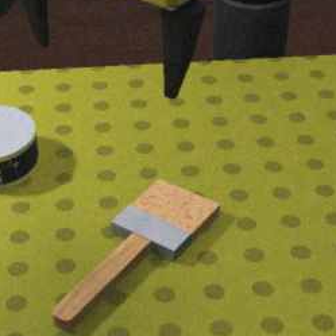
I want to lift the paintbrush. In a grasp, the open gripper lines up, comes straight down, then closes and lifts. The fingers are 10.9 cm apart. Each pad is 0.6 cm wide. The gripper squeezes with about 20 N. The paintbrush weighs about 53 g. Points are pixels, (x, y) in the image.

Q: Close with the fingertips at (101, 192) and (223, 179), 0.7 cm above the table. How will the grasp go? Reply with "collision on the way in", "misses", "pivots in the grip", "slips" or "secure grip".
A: slips
